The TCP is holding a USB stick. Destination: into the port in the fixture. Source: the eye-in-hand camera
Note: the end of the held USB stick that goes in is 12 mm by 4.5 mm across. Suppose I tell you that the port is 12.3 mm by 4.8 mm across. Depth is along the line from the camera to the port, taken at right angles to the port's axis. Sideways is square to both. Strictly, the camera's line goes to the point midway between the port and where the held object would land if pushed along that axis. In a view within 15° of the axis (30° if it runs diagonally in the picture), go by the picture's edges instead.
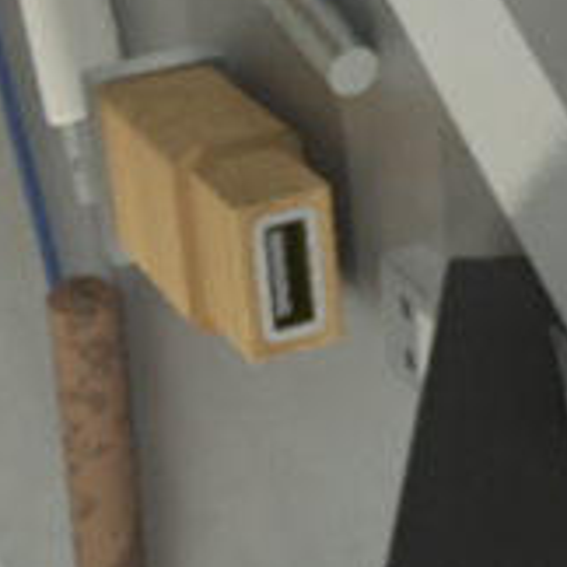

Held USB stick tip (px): [403, 304]
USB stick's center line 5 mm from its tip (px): [426, 325]
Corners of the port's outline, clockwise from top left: [262, 227], [305, 216], [316, 321], [273, 333]
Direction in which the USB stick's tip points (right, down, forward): [-0.48, -0.30, 0.82]
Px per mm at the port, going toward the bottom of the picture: 9.6
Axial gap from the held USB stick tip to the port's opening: 25.0 mm
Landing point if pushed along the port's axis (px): [301, 215]
